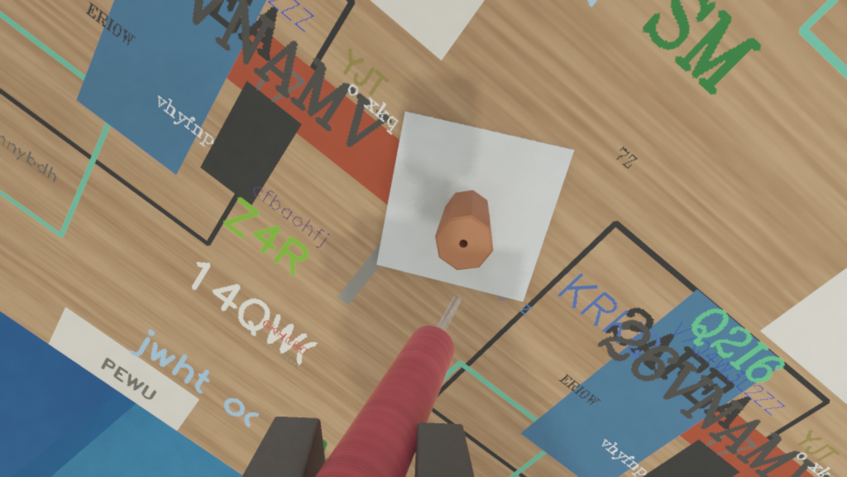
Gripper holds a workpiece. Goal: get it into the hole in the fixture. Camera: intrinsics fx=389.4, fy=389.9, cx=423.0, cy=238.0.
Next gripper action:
Tilt the workpiece's tail end 8 degrees to the right and 6 degrees further from the camera, pivoting on its tip. Shift the workpiece 5.3 mm nearer to the camera. Then guide it straight in.
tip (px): (458, 295)
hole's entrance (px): (463, 243)
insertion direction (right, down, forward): [0.13, -0.31, 0.94]
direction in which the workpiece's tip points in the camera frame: [0.27, -0.20, 0.94]
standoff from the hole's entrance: 28.8 mm
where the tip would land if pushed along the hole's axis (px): (462, 258)
